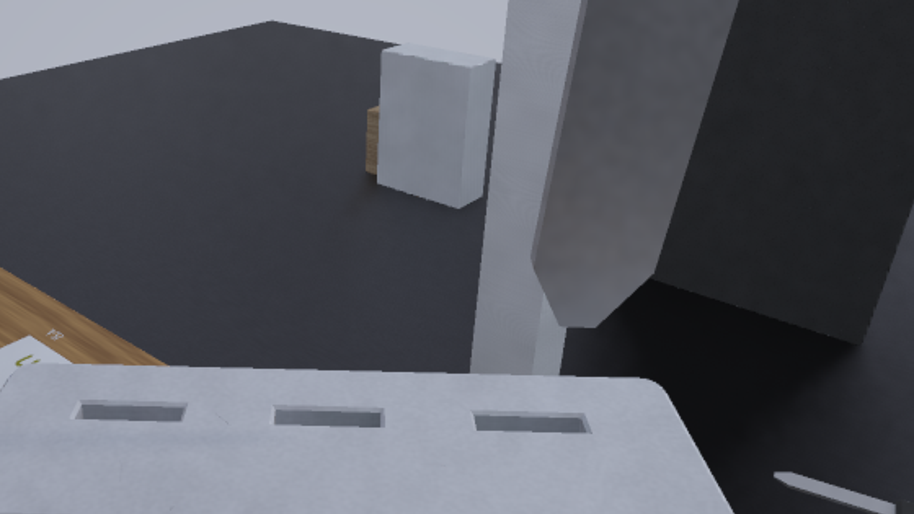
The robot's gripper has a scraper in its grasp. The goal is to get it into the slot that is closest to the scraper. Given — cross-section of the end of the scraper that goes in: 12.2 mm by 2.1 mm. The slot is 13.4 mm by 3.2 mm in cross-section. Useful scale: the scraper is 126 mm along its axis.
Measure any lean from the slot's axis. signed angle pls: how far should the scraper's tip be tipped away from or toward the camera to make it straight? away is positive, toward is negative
-9°
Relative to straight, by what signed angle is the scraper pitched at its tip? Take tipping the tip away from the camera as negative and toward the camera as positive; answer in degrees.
-9°
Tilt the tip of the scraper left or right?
Right
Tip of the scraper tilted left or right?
Left
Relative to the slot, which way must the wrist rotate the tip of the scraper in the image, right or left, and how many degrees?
Right, 4 degrees
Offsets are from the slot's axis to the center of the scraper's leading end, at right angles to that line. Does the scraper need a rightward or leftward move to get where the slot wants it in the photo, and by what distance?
Leftward, 3.5 mm
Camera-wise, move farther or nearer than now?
Farther
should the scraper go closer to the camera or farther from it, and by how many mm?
farther from the camera, 4.6 mm
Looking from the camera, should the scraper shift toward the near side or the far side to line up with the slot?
Far side
